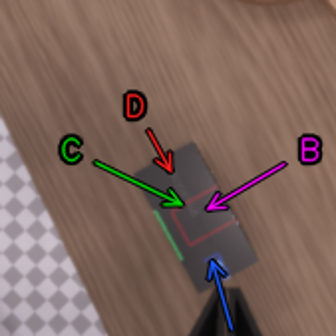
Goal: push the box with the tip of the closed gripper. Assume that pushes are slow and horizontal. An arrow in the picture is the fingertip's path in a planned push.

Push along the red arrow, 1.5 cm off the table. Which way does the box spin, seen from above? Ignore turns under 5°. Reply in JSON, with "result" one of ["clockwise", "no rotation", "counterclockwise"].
{"result": "no rotation"}
